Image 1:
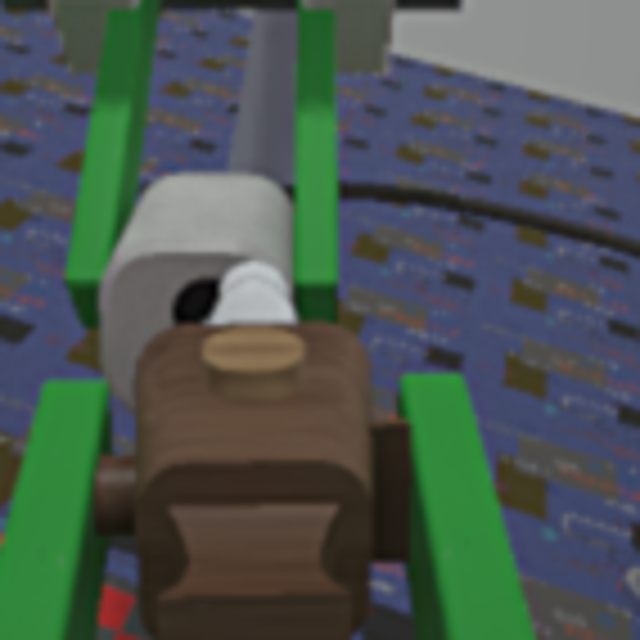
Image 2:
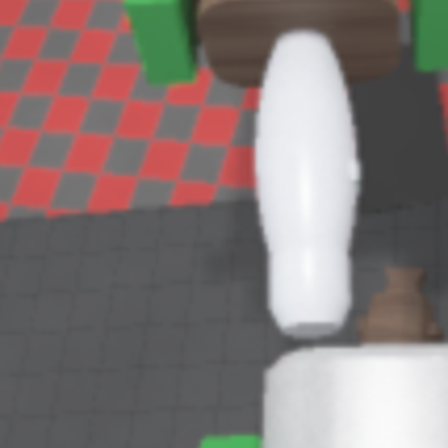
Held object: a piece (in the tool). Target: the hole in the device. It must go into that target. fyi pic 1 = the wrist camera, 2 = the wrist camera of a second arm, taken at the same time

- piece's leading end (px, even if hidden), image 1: (253, 286)
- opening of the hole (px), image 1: (209, 312)
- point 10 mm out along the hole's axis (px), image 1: (202, 343)
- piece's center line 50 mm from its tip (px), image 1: (254, 487)
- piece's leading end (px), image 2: (311, 329)
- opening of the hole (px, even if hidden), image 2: (370, 365)
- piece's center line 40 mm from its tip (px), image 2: (302, 30)
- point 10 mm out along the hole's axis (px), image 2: (370, 283)
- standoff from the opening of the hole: 3.0 mm
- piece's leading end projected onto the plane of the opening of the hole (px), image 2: (310, 355)
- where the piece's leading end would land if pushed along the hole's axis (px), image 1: (254, 278)
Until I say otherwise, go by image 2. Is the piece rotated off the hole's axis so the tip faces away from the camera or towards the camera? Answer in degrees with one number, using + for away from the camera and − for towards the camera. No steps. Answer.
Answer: 0
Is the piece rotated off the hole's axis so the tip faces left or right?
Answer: right
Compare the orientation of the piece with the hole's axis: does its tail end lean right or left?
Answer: left
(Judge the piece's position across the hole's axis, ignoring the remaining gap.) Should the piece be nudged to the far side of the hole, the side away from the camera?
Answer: Yes
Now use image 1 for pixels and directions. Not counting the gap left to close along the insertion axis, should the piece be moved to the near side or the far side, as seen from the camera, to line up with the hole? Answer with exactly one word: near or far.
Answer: far
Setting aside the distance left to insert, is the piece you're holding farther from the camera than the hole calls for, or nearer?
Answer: Nearer
